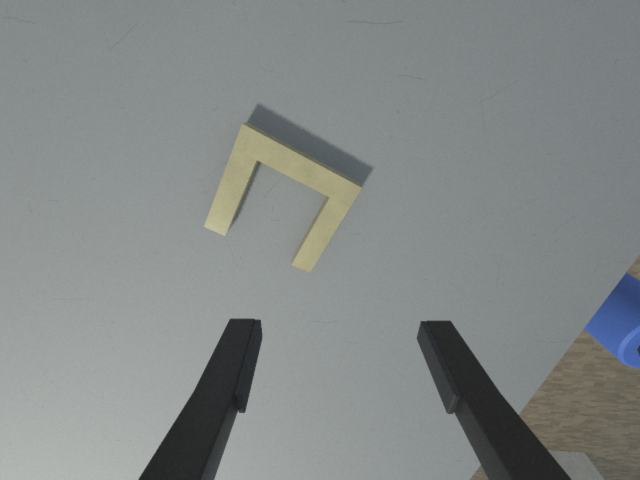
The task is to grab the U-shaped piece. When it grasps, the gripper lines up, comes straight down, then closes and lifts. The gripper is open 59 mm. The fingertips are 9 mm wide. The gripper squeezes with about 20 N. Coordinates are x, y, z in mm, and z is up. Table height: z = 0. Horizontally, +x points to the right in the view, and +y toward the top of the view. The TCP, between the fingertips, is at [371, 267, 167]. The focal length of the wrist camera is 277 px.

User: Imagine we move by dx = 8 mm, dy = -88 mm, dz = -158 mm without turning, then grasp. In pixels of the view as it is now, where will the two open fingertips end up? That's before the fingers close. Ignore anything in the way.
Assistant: [306, 277] and [363, 278]

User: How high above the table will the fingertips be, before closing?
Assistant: 9 mm

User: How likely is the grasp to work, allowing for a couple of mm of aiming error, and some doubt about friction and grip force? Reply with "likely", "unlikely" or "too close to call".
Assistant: unlikely

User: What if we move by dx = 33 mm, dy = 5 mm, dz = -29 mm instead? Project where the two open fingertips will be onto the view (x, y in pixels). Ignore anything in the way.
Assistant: [344, 273] and [471, 275]

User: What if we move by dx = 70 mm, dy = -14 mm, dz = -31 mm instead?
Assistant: [415, 301] and [532, 303]

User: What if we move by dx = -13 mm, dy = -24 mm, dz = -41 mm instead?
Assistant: [256, 305] and [364, 306]

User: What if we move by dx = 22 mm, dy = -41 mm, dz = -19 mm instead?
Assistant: [320, 358] and [436, 359]

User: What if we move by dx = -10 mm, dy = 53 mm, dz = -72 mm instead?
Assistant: [258, 148] and [372, 150]

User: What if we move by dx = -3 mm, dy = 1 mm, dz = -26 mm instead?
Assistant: [264, 283] and [393, 285]

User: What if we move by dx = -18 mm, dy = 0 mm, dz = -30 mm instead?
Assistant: [235, 280] and [359, 282]

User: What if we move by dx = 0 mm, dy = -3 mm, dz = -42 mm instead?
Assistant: [277, 271] and [391, 273]
